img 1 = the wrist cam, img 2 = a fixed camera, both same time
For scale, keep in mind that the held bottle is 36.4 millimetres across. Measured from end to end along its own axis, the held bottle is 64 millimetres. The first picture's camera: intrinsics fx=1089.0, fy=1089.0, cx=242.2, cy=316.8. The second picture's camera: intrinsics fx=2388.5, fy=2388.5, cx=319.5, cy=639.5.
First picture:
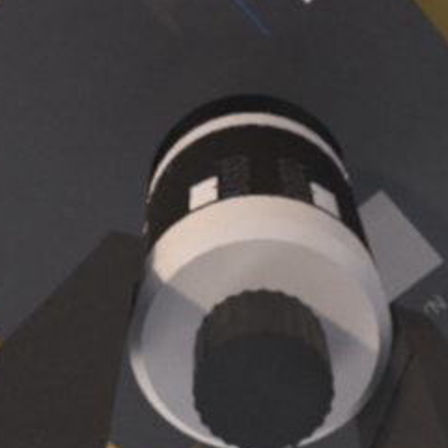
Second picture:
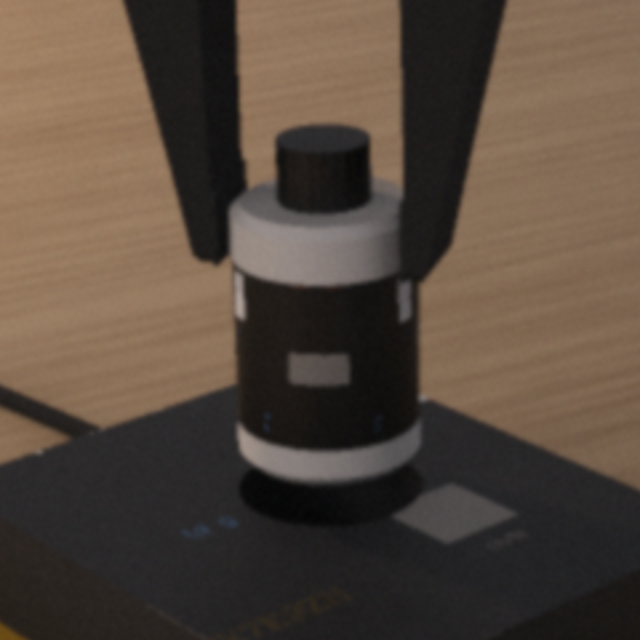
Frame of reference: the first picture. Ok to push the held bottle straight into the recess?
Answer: Yes. It's lined up and straight, so push it straight in.
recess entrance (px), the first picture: (249, 193)
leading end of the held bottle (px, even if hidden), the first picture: (250, 209)
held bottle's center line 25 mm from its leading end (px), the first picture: (254, 266)
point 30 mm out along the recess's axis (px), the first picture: (253, 257)
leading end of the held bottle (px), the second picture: (330, 449)
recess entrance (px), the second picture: (330, 485)
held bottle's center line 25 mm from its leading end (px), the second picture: (327, 333)
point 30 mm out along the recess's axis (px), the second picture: (326, 348)
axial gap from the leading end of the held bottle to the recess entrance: 8 mm
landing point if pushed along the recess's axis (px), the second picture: (331, 485)
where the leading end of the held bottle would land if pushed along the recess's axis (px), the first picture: (249, 193)
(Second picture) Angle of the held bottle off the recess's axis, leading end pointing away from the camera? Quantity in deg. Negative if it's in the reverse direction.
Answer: 0
